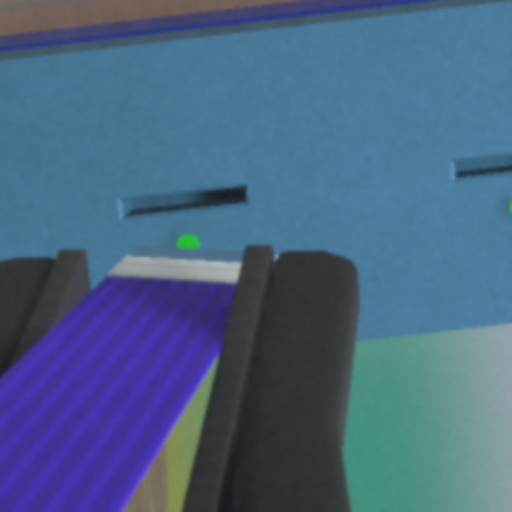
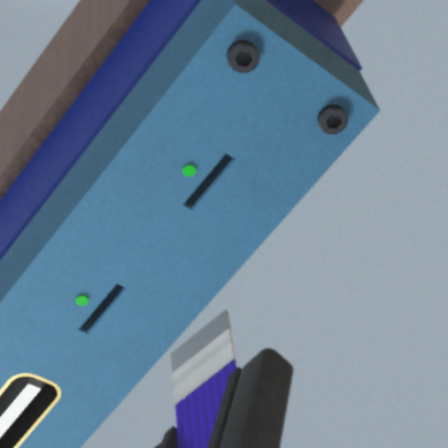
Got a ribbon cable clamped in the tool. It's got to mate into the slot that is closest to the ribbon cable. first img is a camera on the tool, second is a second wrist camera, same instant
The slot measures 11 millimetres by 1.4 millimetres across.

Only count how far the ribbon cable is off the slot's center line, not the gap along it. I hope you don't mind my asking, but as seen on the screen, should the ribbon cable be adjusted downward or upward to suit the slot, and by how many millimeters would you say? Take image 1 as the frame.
Downward, 1.4 mm
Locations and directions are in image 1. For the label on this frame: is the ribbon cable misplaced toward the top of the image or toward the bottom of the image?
Top
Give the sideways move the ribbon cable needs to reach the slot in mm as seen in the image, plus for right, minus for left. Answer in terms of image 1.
-7.0 mm
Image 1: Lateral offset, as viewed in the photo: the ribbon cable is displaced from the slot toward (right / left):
Right
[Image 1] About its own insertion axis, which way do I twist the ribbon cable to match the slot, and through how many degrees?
Counterclockwise, through 10 degrees.
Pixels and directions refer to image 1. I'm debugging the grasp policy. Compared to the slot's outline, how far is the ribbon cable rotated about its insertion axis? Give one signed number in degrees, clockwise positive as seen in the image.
10°
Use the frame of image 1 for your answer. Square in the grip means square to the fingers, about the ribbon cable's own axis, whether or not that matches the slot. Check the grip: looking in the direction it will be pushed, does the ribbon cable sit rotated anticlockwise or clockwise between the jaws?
It sits rotated clockwise between the jaws.
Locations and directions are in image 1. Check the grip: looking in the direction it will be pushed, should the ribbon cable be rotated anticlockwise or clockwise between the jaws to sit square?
It should be rotated anticlockwise between the jaws.
